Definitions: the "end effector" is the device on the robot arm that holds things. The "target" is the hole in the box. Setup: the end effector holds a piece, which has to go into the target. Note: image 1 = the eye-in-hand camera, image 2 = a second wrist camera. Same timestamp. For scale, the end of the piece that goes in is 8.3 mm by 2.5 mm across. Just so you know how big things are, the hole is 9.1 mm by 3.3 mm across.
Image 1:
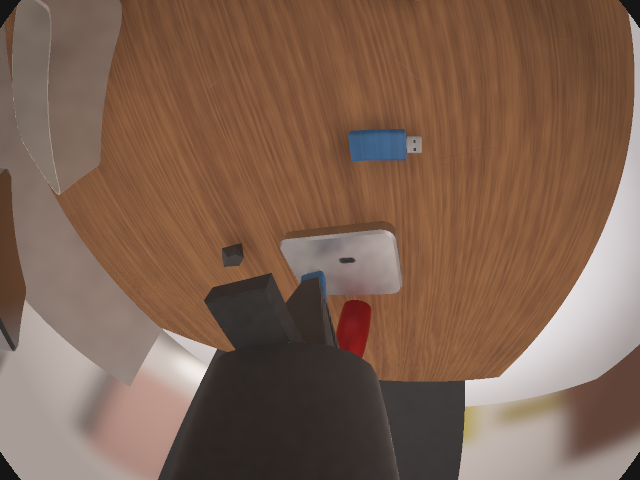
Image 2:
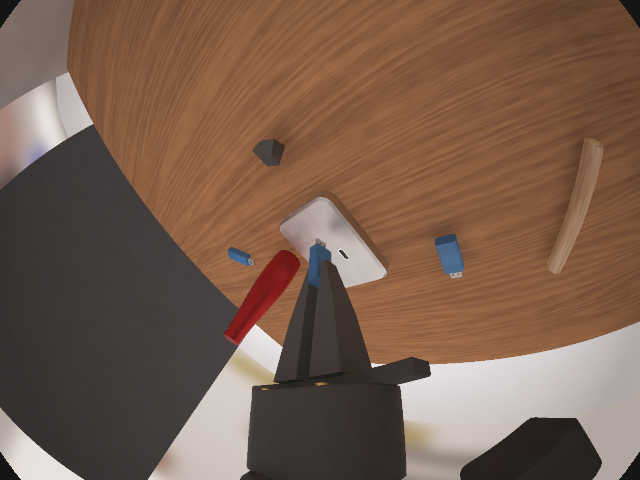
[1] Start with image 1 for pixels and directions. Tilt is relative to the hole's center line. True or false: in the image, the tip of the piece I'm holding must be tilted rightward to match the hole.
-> True

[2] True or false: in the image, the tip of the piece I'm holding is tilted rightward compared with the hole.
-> False

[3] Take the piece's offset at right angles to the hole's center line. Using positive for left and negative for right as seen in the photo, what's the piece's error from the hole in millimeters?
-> +16.8 mm

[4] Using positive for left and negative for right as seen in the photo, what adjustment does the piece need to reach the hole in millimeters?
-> -16.8 mm

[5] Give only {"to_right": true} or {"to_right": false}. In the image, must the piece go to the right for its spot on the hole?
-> {"to_right": true}

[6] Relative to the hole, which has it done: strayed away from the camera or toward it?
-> away

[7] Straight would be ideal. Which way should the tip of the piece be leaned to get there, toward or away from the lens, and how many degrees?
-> Toward the lens, 22.4°
